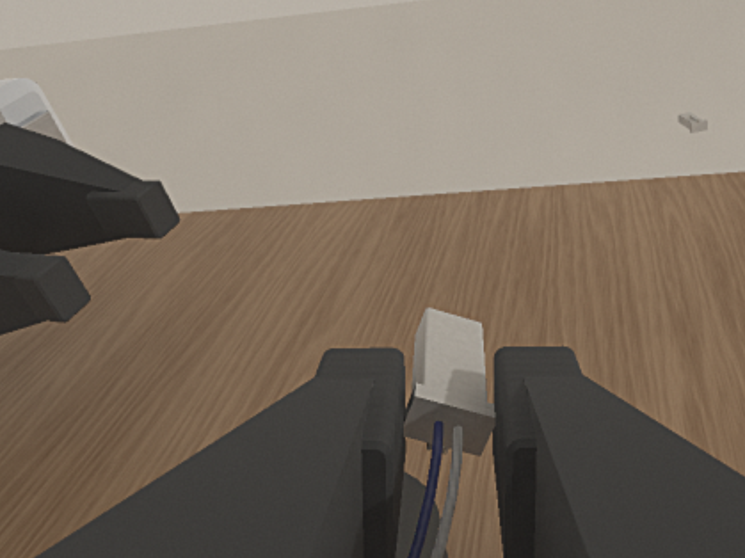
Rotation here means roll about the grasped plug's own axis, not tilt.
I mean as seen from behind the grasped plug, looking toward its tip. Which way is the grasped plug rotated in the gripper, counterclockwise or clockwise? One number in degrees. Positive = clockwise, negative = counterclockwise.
19
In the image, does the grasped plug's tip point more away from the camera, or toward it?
away
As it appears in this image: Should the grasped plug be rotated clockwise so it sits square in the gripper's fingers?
no
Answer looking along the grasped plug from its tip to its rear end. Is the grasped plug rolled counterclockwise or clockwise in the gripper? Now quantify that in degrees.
19° counterclockwise
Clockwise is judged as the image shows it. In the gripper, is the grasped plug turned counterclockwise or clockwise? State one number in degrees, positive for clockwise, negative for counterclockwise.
19
